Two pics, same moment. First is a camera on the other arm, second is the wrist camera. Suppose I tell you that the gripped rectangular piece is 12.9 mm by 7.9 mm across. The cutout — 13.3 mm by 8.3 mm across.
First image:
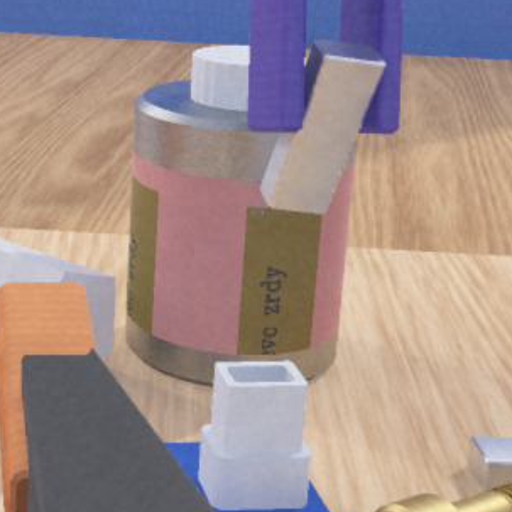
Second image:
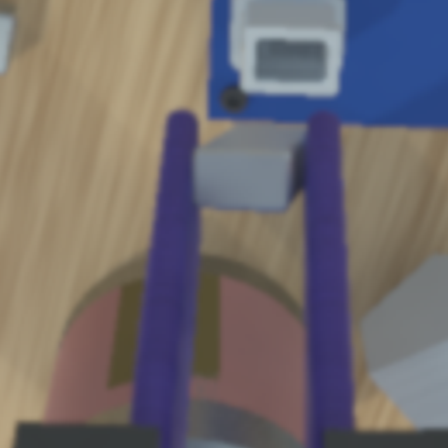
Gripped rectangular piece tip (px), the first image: (292, 202)
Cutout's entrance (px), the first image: (260, 373)
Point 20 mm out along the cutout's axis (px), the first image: (267, 287)
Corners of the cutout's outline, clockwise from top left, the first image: (225, 366), (285, 364), (296, 381), (235, 382)
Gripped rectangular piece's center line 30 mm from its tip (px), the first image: (340, 76)
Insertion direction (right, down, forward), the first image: [0.00, 0.96, 0.29]
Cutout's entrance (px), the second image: (291, 61)
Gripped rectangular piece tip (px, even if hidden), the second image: (274, 150)
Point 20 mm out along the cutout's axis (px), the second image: (296, 101)
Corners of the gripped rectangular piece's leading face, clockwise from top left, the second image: (236, 126), (313, 129), (311, 173), (235, 170)
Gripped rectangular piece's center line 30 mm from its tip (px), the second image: (246, 175)
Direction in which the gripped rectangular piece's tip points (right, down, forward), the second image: [0.09, -0.05, 0.99]
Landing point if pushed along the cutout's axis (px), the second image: (267, 66)
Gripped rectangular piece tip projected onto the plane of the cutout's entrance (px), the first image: (278, 370)
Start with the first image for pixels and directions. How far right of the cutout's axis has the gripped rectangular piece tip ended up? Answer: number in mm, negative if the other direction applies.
4
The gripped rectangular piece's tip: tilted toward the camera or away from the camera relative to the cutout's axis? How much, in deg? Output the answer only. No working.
Away, 13 degrees
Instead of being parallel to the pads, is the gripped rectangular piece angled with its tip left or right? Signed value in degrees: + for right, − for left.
-7
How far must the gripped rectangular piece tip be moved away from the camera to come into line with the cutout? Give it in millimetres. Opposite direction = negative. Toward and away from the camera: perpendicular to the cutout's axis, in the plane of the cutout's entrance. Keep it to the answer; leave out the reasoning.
-2
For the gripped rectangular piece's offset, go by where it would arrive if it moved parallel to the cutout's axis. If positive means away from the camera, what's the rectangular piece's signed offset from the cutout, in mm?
+2 mm
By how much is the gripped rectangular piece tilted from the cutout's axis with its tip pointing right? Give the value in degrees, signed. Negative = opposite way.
-14
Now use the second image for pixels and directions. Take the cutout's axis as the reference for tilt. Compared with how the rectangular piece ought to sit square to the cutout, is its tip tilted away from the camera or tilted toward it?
Away from the camera
